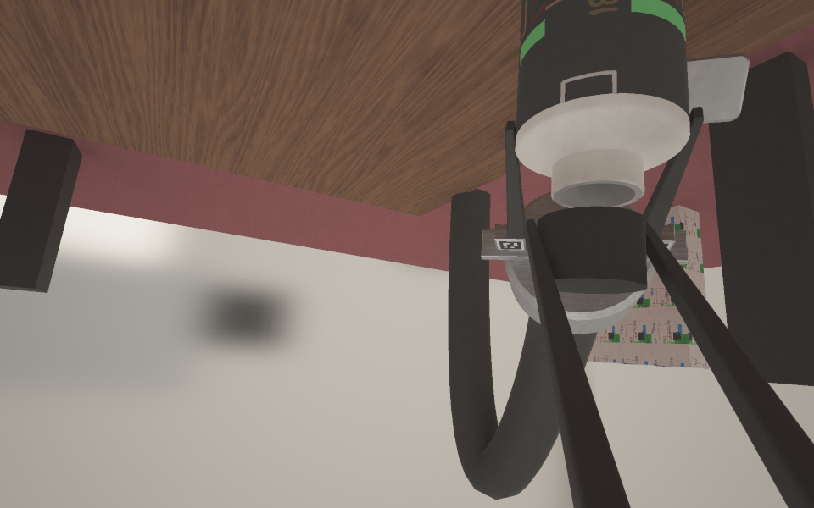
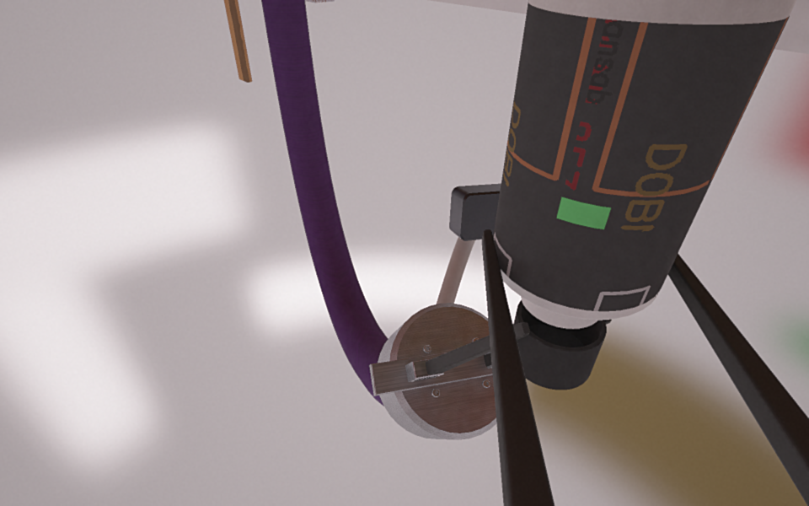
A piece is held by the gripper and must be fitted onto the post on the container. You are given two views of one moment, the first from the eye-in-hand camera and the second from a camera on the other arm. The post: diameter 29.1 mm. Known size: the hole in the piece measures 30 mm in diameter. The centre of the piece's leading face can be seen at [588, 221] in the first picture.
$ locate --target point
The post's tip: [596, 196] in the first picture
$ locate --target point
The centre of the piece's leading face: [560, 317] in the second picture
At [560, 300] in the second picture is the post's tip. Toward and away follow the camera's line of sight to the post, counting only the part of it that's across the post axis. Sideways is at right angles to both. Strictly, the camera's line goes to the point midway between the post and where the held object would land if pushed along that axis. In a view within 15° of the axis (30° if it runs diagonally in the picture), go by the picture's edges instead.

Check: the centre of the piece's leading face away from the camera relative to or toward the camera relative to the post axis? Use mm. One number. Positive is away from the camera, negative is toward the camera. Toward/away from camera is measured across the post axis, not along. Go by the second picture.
1.4

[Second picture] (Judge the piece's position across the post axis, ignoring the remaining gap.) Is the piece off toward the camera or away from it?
away

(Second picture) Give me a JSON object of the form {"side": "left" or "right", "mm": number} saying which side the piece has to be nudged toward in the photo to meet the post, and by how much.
{"side": "left", "mm": 1.8}

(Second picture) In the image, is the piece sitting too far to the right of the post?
Yes

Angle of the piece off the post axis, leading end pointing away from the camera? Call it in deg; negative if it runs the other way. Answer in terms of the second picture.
1
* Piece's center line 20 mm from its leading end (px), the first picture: [589, 280]
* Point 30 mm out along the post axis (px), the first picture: [596, 283]
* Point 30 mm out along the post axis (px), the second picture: [544, 354]
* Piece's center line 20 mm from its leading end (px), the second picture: [550, 352]
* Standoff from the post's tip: 9.2 mm
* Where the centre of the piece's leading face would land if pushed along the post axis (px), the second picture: [566, 300]
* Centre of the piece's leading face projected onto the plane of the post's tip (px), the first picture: [589, 196]
